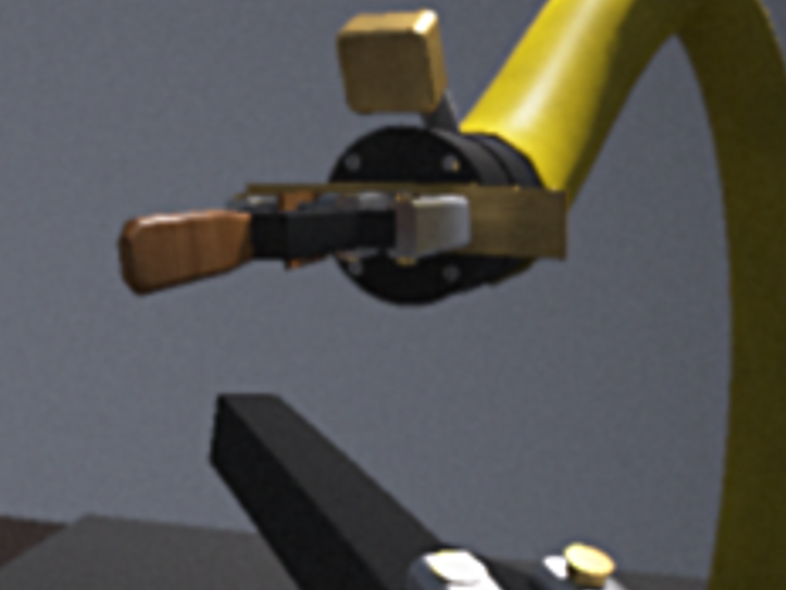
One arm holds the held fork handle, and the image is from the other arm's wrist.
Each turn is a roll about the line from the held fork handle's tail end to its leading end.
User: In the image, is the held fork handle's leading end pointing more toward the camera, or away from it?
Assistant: toward
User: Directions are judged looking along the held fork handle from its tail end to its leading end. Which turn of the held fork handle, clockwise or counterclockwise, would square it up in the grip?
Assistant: counterclockwise
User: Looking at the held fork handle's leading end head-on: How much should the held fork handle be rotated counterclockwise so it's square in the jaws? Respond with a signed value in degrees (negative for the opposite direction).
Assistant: -5
